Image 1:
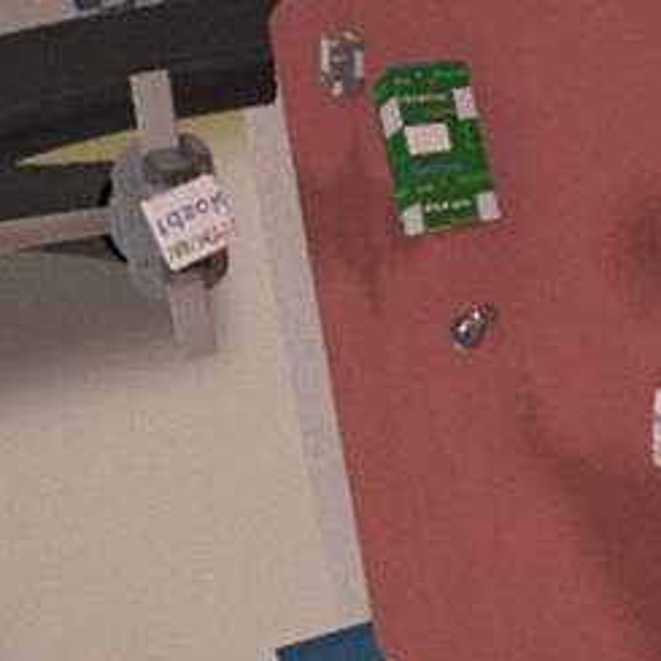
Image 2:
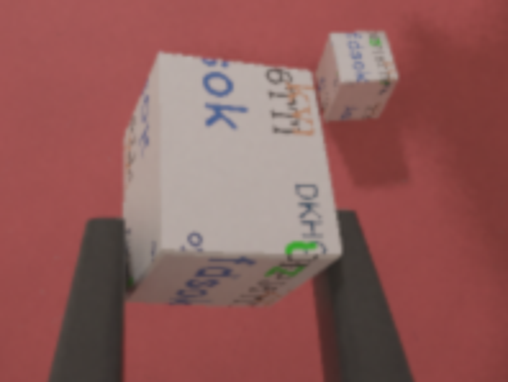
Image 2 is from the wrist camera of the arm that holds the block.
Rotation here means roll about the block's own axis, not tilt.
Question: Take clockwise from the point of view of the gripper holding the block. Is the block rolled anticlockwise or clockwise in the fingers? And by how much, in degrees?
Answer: Clockwise, 13°
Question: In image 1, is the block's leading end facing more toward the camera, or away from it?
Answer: Toward
